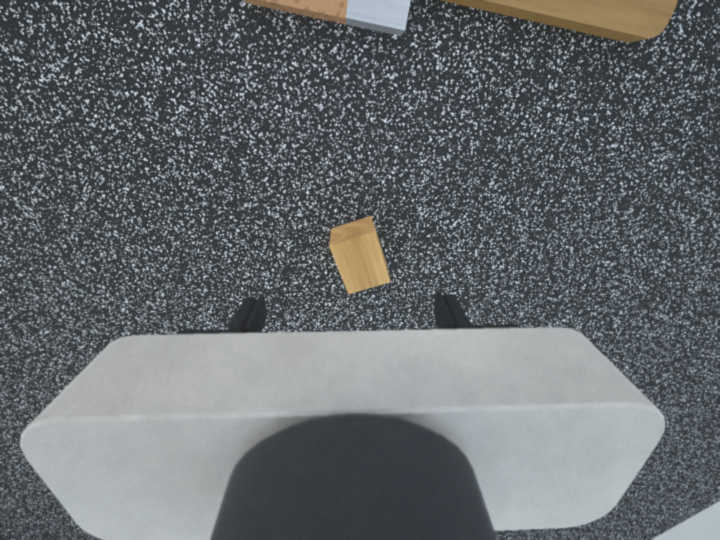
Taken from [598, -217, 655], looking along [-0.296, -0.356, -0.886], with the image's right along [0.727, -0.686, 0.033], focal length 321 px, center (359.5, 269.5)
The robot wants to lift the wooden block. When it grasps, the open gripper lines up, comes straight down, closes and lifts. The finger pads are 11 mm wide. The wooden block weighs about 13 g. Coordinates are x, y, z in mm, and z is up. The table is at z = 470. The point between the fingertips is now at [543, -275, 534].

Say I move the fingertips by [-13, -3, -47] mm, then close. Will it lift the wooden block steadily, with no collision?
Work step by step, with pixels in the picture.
Open fingertips: [274, 277] and [401, 275]
Their height above the table: 17 mm
Way in: clear.
The fingers overlap it by 9 mm from their tips.
Width at the pads: 25 mm
Once gripped, the pads press on it head-on.
Weight: about 13 g
Center of mass: [360, 254], 13 mm horizontally from the middle of where it's gripped
The pads can hold that.
Answer: Yes

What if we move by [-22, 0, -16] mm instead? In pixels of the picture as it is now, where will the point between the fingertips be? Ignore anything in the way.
[319, 311]

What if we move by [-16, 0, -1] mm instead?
[326, 322]

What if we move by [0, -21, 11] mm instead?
[383, 346]

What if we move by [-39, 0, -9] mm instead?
[295, 339]

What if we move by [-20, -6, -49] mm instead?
[332, 284]

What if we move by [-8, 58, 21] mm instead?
[213, 248]

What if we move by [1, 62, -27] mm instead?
[258, 187]

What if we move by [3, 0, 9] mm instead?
[356, 311]
